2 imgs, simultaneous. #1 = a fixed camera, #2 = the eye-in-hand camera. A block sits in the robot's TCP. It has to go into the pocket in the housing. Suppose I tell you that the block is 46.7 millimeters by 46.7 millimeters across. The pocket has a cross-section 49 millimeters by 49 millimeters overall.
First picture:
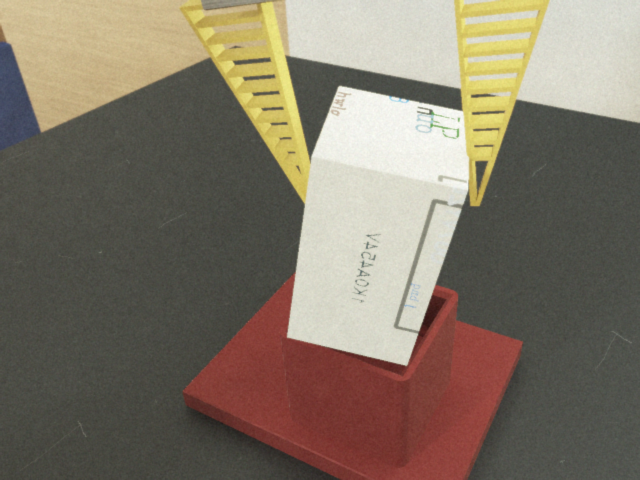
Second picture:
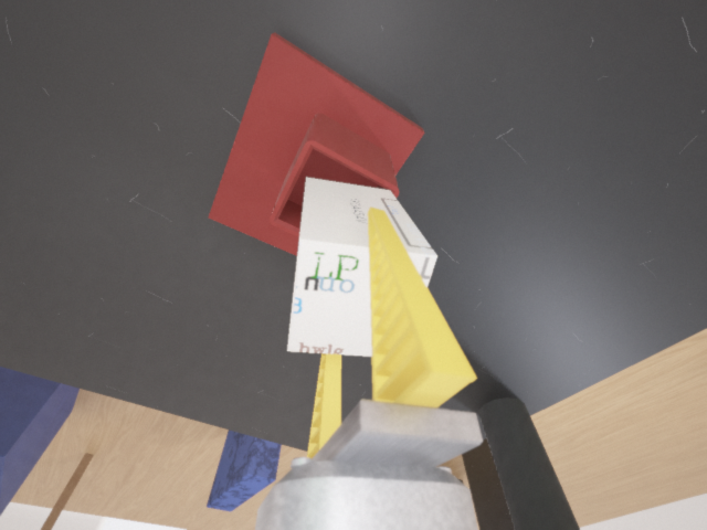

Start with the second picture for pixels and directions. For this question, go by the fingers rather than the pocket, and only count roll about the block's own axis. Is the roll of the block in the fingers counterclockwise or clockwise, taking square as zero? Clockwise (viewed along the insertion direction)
counterclockwise
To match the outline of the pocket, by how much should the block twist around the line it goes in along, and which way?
Clockwise, 19°.
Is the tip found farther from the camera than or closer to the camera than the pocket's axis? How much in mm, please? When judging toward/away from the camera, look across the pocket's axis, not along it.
5.9 mm farther
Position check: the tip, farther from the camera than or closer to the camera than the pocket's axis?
farther
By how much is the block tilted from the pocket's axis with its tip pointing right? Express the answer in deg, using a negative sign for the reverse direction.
-5
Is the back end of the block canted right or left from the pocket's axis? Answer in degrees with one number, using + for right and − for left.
5
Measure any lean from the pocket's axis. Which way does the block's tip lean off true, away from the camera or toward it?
Away
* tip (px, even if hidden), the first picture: [355, 308]
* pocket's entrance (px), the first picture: [370, 312]
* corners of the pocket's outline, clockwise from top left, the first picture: [347, 265], [447, 295], [400, 371], [291, 330]
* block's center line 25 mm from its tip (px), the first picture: [366, 264]
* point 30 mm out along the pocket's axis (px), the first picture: [370, 256]
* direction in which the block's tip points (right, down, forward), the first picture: [-0.12, 0.75, 0.65]
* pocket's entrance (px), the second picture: [332, 207]
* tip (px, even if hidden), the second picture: [342, 223]
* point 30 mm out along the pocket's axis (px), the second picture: [329, 235]
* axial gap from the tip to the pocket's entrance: 7.7 mm
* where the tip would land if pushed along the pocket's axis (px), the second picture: [342, 216]
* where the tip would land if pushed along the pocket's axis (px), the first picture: [356, 322]
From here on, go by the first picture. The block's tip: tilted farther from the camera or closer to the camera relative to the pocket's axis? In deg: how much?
5° farther
